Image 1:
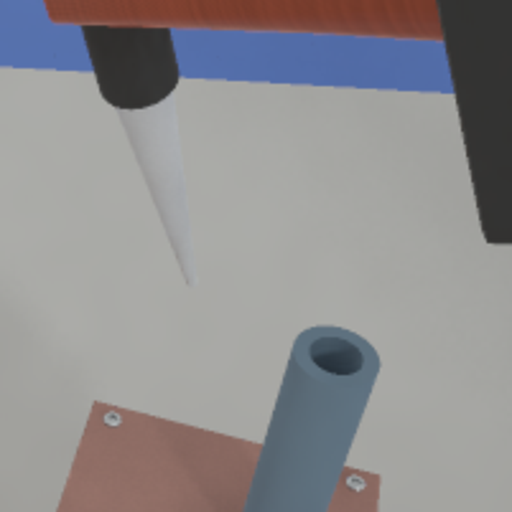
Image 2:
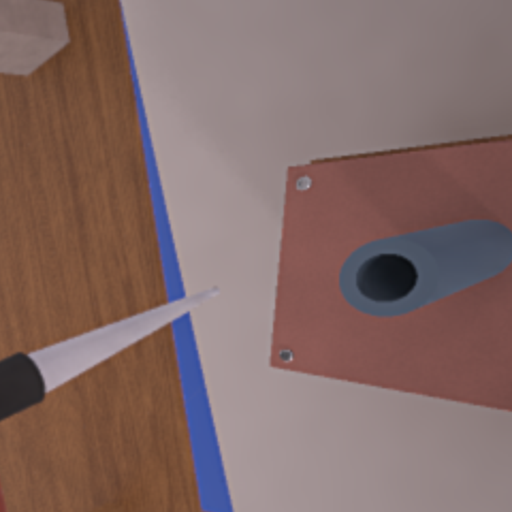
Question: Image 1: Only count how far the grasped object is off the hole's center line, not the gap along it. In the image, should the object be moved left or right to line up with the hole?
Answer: Right

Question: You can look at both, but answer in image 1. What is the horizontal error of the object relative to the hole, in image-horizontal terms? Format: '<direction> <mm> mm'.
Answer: left 27.6 mm

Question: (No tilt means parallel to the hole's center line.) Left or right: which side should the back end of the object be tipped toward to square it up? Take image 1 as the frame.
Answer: Right

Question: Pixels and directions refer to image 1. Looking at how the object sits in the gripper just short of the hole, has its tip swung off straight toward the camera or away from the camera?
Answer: Its tip has swung 16° away from the camera.
